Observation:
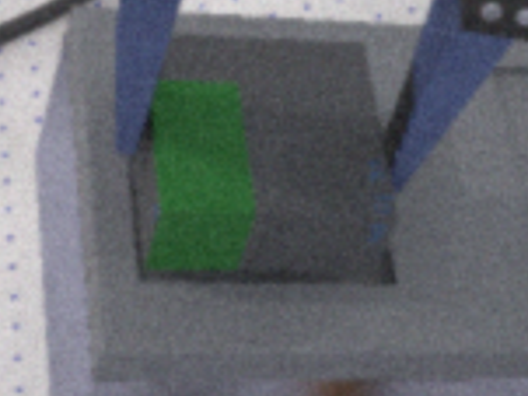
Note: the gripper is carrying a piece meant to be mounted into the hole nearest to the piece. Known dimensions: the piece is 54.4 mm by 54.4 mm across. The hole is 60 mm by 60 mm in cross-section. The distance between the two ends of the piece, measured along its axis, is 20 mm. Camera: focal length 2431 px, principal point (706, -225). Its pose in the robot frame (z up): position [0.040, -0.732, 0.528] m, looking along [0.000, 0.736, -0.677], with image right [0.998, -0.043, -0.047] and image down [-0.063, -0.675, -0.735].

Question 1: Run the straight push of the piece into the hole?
Yes. It's lined up and straight, so slide it straight in.
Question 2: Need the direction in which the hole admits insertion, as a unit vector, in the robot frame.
[-0.37, -0.08, -0.93]
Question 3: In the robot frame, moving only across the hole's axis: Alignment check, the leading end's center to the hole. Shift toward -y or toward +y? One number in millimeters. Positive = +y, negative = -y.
0
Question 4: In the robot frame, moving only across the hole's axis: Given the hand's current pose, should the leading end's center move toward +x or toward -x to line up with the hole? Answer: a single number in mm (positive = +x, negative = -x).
+2
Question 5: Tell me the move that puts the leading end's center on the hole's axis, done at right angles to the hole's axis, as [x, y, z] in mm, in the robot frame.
[1.6, 0.4, -0.7]
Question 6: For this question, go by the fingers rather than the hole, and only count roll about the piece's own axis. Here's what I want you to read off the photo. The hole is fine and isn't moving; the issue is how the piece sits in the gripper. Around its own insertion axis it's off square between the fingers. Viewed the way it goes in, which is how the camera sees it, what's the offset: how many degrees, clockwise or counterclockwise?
8.4 degrees counterclockwise
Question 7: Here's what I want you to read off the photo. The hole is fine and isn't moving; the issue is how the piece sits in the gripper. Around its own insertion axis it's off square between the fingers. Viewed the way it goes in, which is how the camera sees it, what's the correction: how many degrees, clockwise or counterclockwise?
8.4 degrees clockwise
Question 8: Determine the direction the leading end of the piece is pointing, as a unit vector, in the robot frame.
[-0.37, -0.07, -0.93]
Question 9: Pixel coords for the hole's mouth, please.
(256, 182)
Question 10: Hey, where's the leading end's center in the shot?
(249, 179)
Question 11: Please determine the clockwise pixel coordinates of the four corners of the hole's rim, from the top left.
(119, 83), (360, 93), (397, 285), (138, 282)
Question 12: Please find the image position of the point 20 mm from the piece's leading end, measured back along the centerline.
(268, 122)
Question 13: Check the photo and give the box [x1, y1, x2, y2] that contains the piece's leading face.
[125, 89, 377, 273]
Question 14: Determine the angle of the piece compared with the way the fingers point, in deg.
0.0°
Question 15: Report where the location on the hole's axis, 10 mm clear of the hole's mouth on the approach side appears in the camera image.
(265, 154)
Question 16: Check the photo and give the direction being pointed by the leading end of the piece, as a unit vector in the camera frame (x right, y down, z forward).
[-0.32, 0.75, 0.57]
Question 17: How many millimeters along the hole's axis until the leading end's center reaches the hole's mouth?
1 mm
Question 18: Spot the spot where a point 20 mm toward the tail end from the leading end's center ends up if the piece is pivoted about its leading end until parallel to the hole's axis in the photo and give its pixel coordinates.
(268, 122)
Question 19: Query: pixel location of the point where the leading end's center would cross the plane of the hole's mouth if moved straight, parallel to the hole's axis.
(248, 182)
